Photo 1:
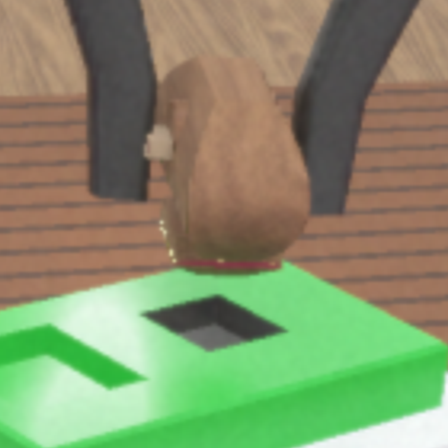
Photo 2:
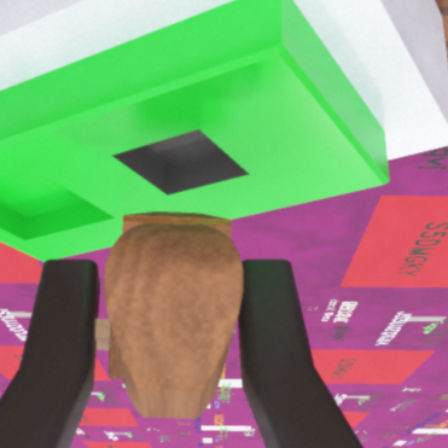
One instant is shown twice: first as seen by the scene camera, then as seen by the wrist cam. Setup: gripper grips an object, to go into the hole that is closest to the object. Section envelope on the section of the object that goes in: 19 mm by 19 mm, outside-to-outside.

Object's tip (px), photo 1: [218, 267]
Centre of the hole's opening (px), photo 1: [213, 322]
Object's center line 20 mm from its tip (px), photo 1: [228, 160]
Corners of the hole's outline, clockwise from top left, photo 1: [136, 313], [218, 293], [291, 331], [208, 352]
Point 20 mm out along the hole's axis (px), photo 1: [224, 217]
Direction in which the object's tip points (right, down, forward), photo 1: [-0.11, 0.91, 0.39]
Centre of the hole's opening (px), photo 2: [181, 165]
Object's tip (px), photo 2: [177, 221]
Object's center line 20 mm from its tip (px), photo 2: [173, 322]
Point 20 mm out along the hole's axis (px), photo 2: [178, 261]
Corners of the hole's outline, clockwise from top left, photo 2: [110, 155], [199, 128], [250, 174], [167, 195]
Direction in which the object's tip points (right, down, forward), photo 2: [0.03, -0.92, 0.38]
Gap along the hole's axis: 11 mm
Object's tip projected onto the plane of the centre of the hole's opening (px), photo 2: [179, 169]
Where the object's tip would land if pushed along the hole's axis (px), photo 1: [212, 326]
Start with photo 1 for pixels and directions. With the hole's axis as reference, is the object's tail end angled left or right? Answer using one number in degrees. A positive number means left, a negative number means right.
0.8
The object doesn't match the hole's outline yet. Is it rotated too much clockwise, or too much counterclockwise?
It's rotated too much clockwise.
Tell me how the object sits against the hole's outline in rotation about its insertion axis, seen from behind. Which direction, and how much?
Clockwise, 33.2 degrees
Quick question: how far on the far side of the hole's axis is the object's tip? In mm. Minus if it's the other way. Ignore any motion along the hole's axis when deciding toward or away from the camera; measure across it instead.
-2
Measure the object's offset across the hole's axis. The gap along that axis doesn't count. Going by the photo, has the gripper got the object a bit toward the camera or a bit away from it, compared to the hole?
A bit toward the camera, 2 mm.
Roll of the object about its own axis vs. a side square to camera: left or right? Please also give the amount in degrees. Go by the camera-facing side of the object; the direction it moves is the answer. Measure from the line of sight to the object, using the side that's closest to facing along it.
Right, 9.9°
